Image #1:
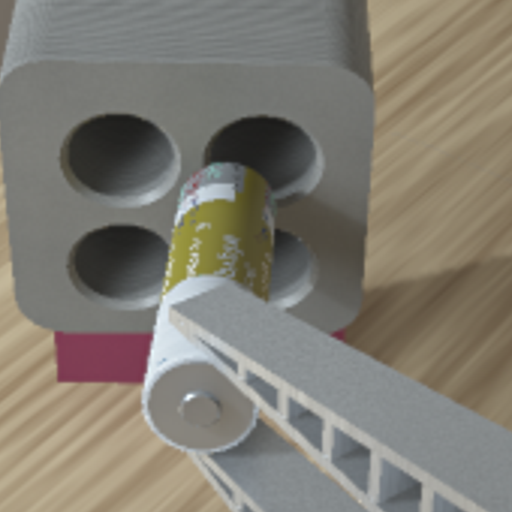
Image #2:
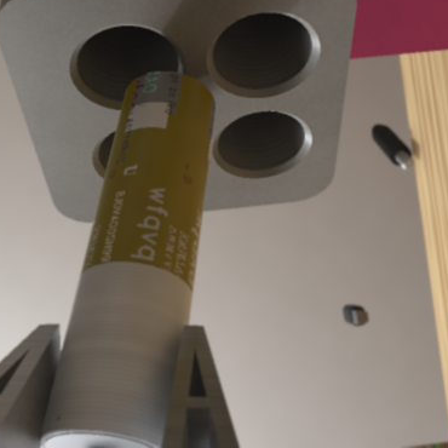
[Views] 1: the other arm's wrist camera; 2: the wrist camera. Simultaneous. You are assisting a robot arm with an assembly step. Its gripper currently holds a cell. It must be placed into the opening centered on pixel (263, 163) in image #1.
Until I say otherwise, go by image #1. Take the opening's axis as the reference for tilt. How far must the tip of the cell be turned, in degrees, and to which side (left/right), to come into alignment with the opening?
2.5 degrees, left
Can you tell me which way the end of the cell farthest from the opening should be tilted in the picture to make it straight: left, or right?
Right
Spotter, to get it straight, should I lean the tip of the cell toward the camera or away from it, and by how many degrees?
Toward the camera, 11.1°
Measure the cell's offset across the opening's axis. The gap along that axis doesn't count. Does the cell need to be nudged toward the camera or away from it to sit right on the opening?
Toward it
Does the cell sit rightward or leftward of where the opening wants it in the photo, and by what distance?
Leftward, 6.5 mm
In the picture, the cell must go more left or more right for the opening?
More right
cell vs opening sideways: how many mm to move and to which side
6.5 mm, right
